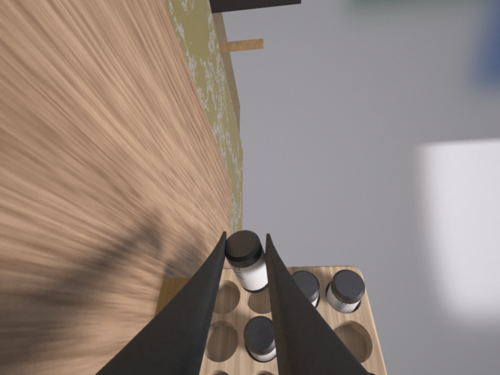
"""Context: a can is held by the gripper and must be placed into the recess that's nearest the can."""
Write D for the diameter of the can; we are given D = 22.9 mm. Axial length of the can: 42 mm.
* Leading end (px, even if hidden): (256,278)
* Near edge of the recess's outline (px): (266,313)
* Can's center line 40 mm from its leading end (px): (241,245)
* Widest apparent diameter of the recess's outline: 35 px
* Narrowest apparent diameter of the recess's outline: 34 px
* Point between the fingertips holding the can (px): (245,244)
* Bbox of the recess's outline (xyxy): [245, 279, 279, 314]
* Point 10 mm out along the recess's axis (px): (261,291)
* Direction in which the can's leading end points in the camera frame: [0.24, 0.72, 0.65]
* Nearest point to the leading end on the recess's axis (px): (258,278)
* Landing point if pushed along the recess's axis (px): (260,295)

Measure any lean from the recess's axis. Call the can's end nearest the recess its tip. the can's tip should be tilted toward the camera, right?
no

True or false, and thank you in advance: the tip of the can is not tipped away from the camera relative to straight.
True

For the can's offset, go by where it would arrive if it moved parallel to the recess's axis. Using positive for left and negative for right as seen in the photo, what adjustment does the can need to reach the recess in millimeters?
-1.5 mm

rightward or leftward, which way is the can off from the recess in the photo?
leftward

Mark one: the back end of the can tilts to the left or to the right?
left

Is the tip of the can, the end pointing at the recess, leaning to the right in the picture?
Yes
